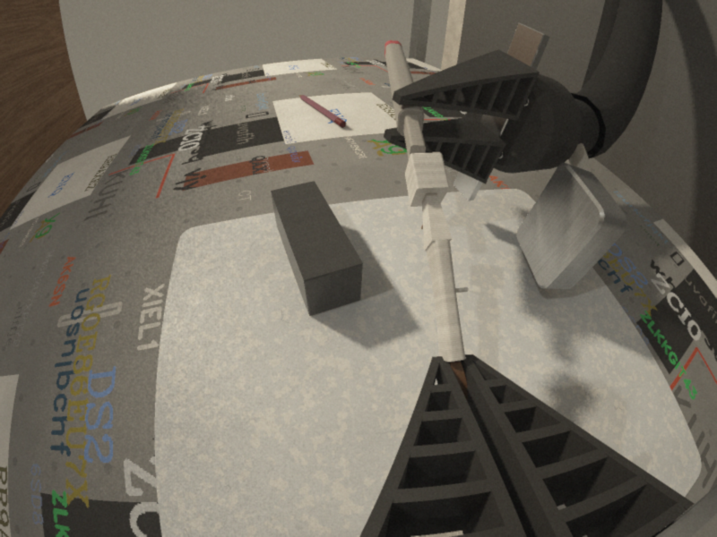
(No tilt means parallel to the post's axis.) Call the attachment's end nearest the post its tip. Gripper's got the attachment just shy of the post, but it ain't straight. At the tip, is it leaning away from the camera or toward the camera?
Toward
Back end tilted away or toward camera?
away
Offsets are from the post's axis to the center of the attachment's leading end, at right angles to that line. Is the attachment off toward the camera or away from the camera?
toward the camera
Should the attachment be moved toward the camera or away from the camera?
away from the camera
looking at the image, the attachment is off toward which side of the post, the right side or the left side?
the right side
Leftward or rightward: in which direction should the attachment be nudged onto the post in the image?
Leftward
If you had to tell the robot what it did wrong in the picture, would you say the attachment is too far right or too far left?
I'd say it's too far right.
